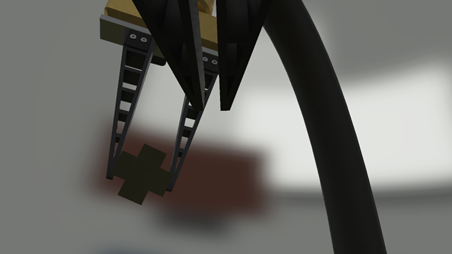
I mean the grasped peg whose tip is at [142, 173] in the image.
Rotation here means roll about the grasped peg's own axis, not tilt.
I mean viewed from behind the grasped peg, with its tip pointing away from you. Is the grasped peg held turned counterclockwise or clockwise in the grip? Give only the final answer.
counterclockwise
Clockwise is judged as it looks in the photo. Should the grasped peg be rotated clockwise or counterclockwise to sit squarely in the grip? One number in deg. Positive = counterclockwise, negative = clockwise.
12
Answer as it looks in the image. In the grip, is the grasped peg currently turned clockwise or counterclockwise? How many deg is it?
clockwise, 12 degrees
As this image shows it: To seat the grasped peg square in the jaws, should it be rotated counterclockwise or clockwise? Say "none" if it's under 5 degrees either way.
counterclockwise
